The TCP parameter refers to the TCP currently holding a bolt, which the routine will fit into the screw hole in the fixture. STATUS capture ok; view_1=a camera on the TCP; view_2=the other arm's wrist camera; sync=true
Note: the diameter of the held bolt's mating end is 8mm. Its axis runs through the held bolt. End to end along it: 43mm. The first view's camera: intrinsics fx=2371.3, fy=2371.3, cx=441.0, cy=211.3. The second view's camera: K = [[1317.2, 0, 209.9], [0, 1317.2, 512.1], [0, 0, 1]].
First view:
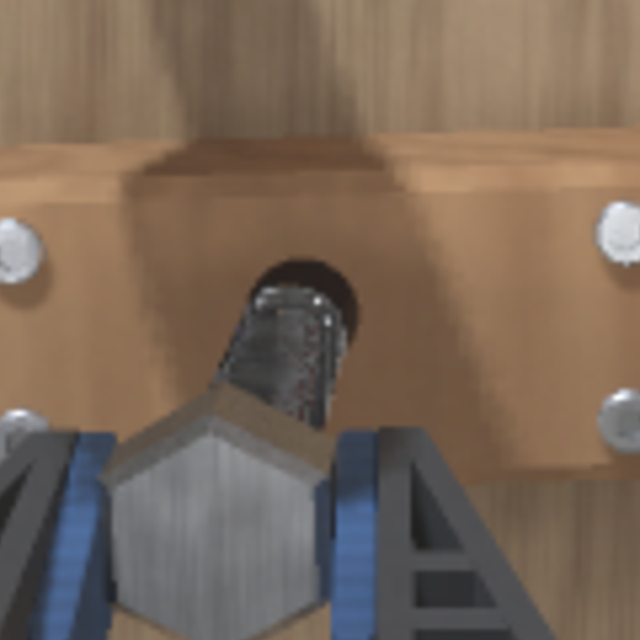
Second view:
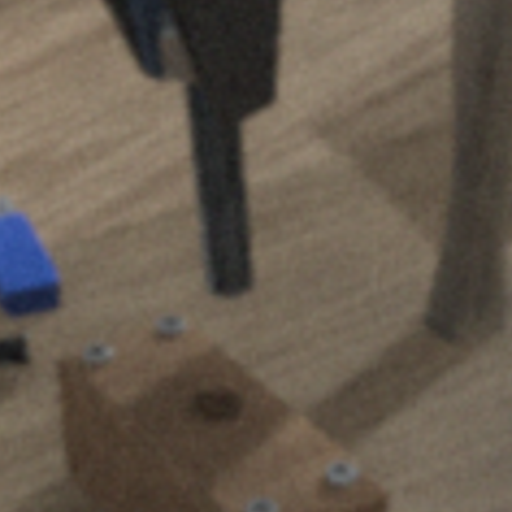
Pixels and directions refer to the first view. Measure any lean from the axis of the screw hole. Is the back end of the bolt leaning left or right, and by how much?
Left, 3.2°
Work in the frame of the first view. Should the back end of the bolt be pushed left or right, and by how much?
Right, 3.2°
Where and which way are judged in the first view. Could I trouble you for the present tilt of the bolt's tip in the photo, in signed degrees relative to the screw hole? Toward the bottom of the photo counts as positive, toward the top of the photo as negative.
-3.8°
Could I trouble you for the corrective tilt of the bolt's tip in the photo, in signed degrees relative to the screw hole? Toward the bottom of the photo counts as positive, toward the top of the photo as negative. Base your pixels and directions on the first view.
+3.8°
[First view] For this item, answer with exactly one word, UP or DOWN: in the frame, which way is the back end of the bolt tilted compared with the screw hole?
DOWN
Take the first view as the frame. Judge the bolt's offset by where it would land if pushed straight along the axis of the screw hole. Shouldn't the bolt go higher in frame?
No
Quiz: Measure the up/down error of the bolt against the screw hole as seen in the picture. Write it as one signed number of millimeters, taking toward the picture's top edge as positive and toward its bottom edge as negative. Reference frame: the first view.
+3 mm
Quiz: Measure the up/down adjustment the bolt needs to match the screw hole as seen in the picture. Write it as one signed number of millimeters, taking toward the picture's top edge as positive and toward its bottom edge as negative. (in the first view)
-3 mm
